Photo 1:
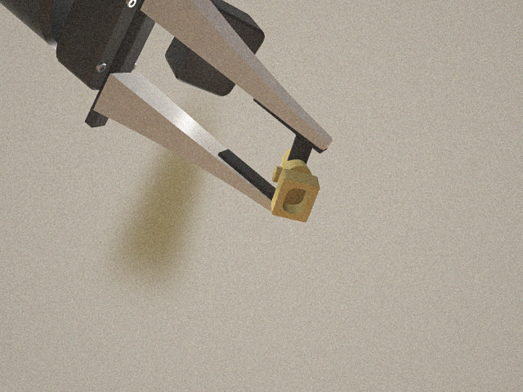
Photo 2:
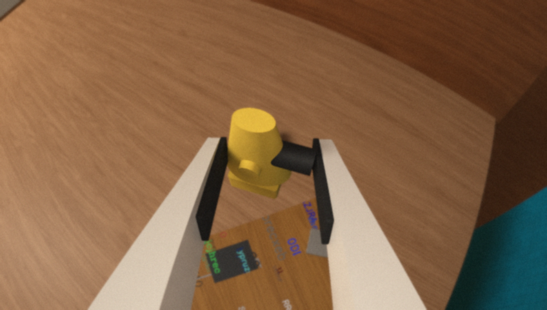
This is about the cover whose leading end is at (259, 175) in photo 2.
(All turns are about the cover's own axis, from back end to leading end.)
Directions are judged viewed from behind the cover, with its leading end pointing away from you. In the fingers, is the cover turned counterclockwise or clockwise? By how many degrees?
Clockwise, 16°

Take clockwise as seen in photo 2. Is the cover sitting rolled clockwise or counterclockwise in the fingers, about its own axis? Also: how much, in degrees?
Clockwise, 16°

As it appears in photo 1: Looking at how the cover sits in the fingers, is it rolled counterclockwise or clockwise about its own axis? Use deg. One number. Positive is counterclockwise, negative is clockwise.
+16
